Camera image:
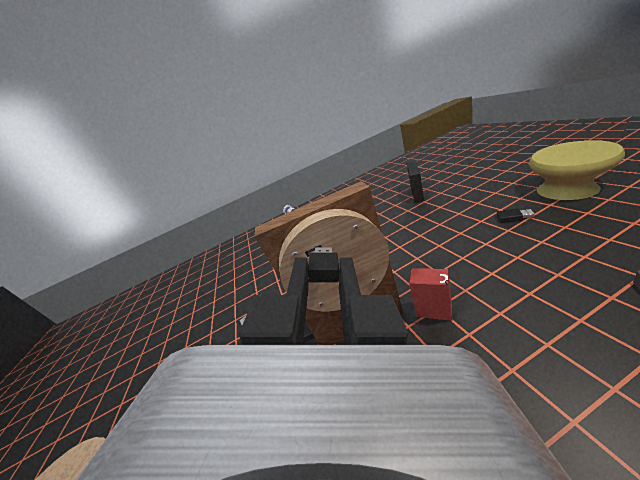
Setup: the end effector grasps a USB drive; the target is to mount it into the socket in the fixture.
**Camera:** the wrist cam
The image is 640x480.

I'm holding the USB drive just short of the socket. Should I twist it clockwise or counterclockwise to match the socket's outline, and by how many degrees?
Counterclockwise, 20.7 degrees.
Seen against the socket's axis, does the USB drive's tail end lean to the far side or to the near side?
near side
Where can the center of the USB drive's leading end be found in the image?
(323, 250)
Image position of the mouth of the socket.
(314, 251)
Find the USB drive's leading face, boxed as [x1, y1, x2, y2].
[315, 247, 331, 252]
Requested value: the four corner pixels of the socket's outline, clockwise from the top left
(304, 251), (320, 244), (323, 250), (307, 257)
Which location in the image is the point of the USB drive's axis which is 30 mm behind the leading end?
(323, 271)
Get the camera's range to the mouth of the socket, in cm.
17.0 cm
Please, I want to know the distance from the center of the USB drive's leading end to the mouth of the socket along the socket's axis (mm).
3 mm
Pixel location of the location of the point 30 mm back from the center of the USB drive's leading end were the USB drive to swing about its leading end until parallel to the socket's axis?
(334, 274)
